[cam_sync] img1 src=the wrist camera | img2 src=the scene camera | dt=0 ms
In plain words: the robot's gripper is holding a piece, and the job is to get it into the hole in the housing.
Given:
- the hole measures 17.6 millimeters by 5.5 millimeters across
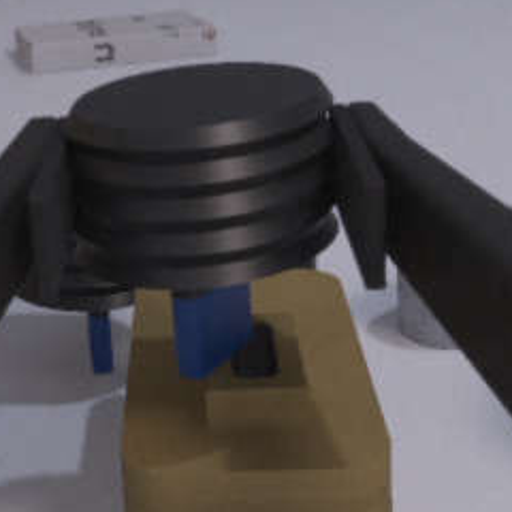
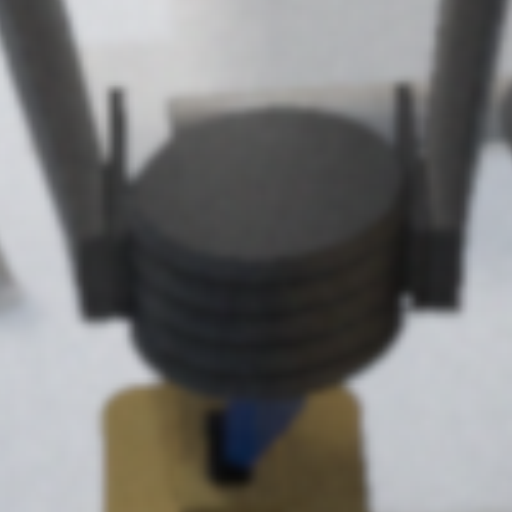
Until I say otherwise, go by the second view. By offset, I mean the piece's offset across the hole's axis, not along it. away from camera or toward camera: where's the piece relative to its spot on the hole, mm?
away from camera, 2.6 mm
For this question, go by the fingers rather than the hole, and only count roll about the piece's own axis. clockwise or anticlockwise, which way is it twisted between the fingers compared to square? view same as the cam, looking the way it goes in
clockwise
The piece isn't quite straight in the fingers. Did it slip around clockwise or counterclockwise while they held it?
It slipped around clockwise, 30 degrees.
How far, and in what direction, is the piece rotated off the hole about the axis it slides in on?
30 degrees clockwise
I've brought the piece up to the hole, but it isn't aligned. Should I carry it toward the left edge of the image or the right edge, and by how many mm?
The left edge, 5.2 mm
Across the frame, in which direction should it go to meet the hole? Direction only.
left
